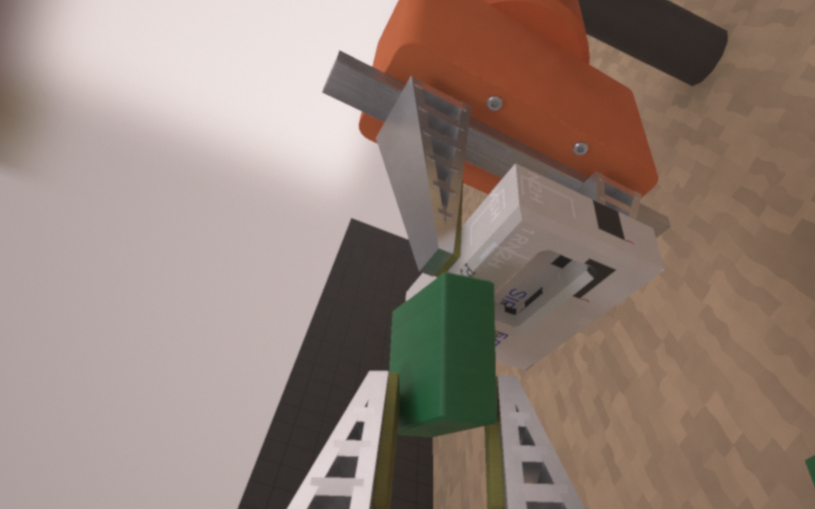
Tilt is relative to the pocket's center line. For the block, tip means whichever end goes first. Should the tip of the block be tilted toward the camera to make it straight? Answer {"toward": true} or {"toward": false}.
{"toward": false}
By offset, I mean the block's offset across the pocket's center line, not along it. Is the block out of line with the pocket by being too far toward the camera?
Yes
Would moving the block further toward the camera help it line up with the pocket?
No
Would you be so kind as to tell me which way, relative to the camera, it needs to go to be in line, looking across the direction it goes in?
Away from the camera
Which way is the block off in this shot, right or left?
It's off to the left.
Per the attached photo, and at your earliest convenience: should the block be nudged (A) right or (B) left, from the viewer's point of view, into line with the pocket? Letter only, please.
A
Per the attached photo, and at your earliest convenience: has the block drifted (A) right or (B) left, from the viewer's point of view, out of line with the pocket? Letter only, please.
B
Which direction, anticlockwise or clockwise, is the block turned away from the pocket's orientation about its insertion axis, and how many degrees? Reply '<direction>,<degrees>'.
anticlockwise,2
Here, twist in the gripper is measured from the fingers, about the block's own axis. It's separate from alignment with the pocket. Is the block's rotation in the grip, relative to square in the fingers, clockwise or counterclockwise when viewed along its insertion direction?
Clockwise
